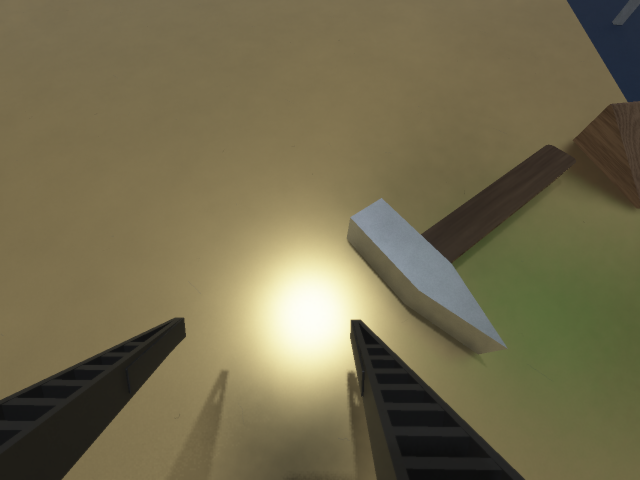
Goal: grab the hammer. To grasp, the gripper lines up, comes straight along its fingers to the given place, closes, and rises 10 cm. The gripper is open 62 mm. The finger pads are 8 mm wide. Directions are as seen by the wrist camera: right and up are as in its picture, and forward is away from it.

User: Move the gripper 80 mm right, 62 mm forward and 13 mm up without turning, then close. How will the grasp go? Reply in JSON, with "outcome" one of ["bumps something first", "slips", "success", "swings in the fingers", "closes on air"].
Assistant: {"outcome": "success"}
